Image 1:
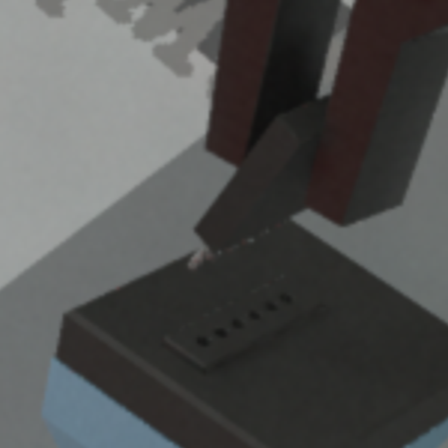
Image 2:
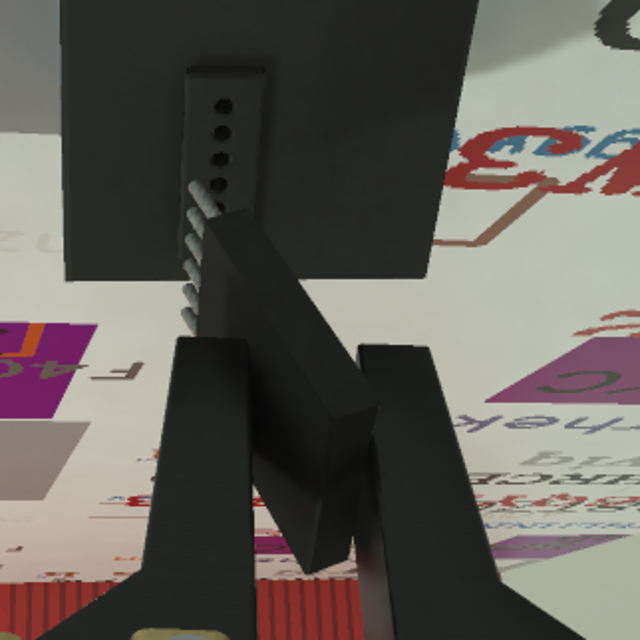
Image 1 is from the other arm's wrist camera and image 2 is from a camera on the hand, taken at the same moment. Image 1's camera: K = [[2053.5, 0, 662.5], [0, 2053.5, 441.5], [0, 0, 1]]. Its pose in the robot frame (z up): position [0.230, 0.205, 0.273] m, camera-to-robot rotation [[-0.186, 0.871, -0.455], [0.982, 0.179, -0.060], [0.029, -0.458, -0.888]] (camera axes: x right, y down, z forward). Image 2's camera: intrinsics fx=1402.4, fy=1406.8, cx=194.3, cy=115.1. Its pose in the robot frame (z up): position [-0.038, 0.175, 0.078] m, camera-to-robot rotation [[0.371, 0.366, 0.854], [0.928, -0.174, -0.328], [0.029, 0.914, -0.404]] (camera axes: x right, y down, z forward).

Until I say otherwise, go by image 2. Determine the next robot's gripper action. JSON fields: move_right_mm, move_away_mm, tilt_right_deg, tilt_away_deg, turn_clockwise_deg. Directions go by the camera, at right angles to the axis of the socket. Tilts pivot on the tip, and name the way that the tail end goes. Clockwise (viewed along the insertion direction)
{"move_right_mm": 3.9, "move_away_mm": -0.6, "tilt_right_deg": -21, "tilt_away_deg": -4, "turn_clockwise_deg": 0}
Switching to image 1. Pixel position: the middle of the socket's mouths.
(246, 318)
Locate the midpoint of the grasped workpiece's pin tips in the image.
(236, 243)
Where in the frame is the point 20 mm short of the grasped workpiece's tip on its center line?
(302, 158)
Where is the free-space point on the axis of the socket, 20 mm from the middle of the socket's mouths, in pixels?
(275, 202)
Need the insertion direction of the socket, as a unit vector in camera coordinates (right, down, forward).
[-0.31, 0.75, 0.59]
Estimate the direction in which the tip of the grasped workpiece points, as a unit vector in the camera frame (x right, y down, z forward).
[-0.57, 0.49, 0.66]
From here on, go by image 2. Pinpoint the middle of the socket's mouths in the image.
(220, 173)
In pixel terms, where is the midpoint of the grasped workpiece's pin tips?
(190, 250)
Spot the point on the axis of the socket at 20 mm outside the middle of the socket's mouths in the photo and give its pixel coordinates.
(234, 304)
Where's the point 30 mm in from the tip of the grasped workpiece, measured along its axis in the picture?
(331, 476)
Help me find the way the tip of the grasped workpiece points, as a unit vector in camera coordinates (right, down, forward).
[-0.41, -0.58, 0.70]
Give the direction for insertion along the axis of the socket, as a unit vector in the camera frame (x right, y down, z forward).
[-0.06, -0.60, 0.80]
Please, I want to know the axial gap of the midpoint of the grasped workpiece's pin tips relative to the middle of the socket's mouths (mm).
11.2 mm
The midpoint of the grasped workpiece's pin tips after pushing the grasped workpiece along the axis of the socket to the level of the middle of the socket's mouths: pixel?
(184, 180)
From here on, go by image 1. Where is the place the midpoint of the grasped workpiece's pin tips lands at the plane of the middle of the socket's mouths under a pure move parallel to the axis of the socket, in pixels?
(221, 307)
